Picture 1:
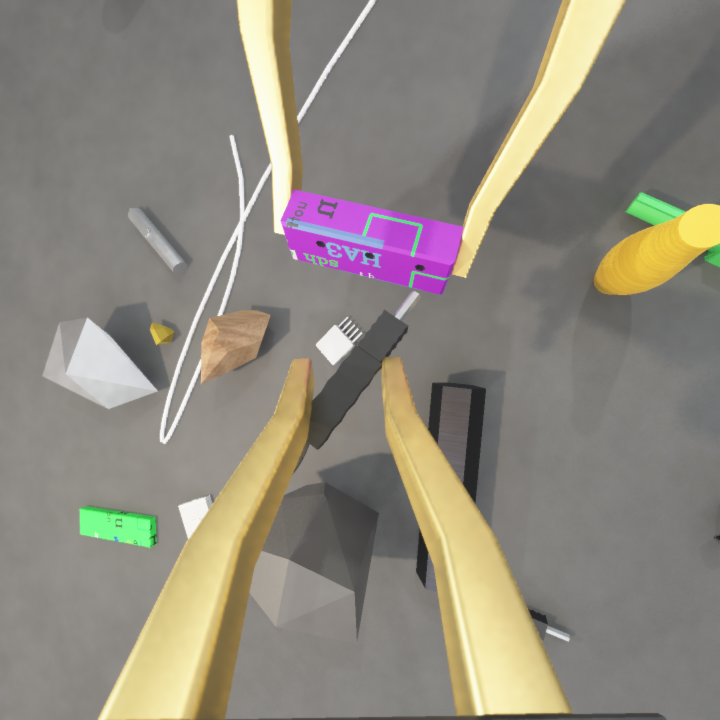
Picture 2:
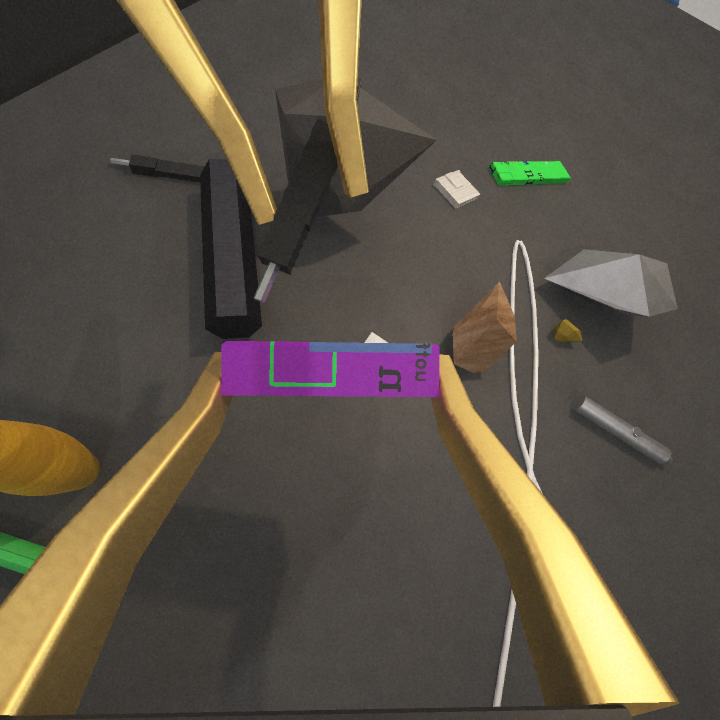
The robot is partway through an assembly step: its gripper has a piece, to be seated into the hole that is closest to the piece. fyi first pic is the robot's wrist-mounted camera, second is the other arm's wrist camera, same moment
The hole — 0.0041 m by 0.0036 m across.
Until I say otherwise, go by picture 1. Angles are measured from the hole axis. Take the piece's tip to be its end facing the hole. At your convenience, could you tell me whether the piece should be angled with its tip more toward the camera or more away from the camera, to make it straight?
Away
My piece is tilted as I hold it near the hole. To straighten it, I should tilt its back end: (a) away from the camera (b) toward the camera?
b
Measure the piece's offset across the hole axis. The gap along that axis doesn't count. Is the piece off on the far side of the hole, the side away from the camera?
No
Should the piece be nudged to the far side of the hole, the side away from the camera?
Yes
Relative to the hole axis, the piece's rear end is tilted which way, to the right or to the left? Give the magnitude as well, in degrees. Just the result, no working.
Left, 21°
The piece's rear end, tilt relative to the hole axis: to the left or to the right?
Left
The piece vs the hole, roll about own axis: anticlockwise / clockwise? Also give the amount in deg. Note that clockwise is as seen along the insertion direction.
Hard to tell from this view: probably between 28° clockwise and 10° anticlockwise. I'd look again from closer, or from another side.
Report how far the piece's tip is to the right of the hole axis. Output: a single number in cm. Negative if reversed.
0.14
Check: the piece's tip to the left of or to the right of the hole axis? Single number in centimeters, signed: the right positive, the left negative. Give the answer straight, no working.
0.14
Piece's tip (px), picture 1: (416, 294)
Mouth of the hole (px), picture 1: (420, 267)
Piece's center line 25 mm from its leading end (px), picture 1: (373, 351)
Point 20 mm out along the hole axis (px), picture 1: (406, 315)
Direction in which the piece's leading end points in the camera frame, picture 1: [0.60, -0.78, 0.15]
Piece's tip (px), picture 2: (258, 300)
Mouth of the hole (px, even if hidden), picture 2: (265, 342)
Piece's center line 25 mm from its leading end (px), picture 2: (290, 228)
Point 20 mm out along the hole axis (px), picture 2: (265, 277)
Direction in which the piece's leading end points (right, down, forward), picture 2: [-0.36, 0.93, -0.11]
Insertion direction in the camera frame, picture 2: [-0.01, 1.00, 0.01]
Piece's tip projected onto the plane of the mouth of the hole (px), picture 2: (258, 341)
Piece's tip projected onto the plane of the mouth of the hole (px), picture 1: (424, 264)
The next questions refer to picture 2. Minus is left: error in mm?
-2.0 mm
